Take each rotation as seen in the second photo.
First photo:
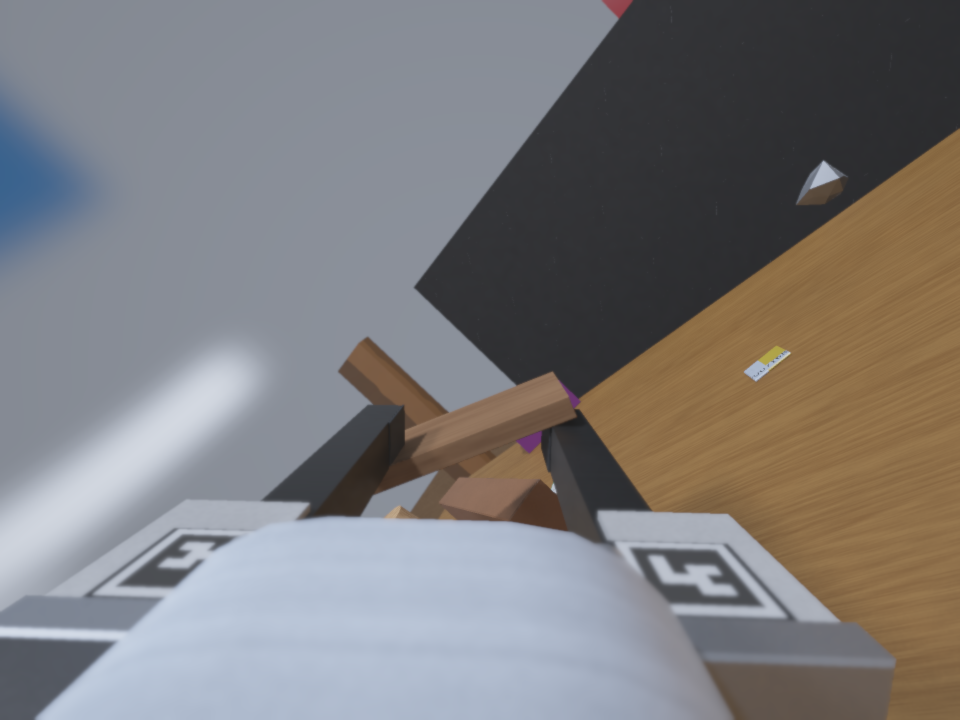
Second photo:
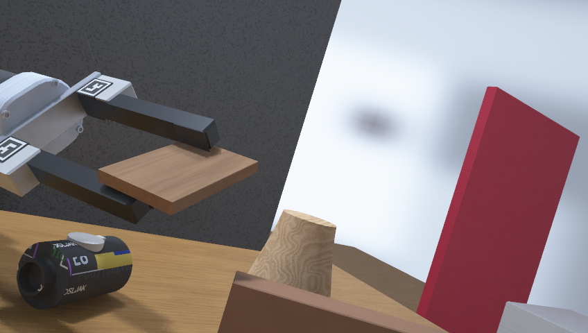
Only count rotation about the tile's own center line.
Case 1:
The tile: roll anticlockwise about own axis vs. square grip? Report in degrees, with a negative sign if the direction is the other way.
-23
